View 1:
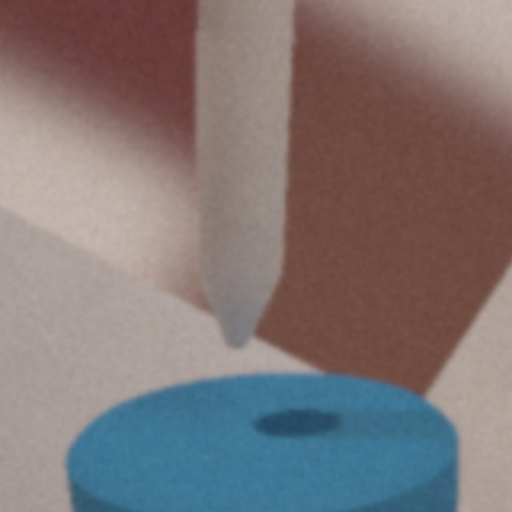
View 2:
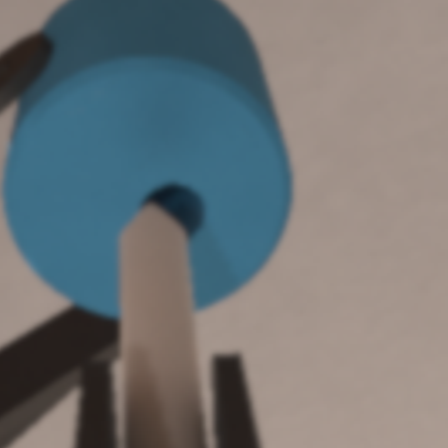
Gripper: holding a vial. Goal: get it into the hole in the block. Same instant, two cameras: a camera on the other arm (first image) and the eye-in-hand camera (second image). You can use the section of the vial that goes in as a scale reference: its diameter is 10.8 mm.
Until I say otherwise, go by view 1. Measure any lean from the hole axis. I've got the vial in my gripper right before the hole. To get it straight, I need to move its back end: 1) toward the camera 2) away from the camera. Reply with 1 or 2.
2

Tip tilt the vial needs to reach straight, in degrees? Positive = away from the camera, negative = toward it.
-3°

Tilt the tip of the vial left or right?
Right

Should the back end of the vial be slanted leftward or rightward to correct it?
It should be slanted leftward.

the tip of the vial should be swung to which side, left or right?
right

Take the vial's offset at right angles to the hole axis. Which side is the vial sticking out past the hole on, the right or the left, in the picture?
left

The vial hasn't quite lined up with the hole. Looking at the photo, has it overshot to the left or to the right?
It has overshot to the left.
